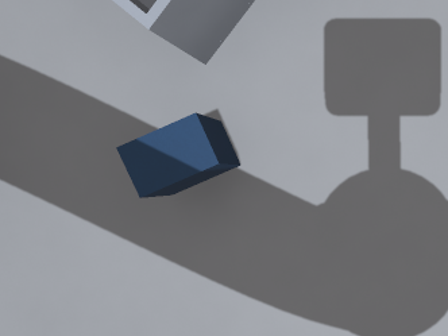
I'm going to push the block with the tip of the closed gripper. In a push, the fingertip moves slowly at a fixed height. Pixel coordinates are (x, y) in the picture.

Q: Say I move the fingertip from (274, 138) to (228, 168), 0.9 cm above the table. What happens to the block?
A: It slides, and turns clockwise by about 45° (seen from above).

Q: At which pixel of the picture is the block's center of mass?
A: (183, 157)
